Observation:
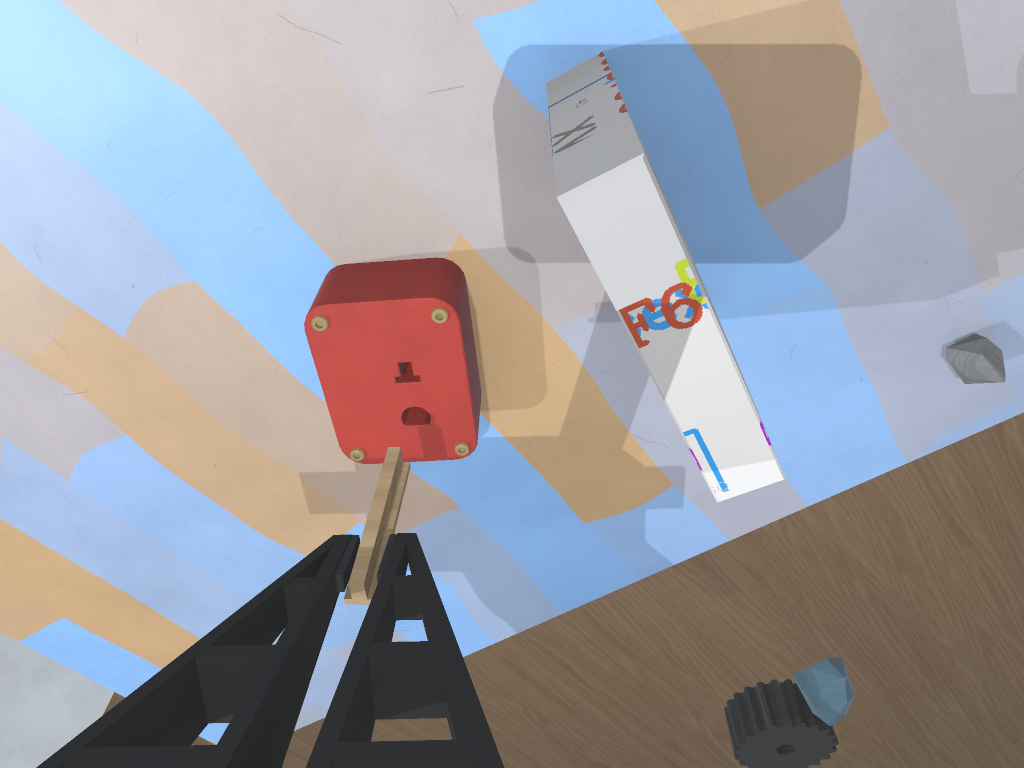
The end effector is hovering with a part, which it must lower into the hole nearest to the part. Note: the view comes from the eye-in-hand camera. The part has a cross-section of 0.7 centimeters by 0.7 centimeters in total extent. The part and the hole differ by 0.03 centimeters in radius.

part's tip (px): (396, 457)
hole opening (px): (406, 373)
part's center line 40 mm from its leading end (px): (362, 578)
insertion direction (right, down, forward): [0.02, -0.59, 0.81]
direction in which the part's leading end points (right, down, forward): [0.05, -0.59, 0.81]
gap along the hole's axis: 37.0 mm
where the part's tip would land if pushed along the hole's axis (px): (413, 375)
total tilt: 2°
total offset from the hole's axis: 2.3 mm
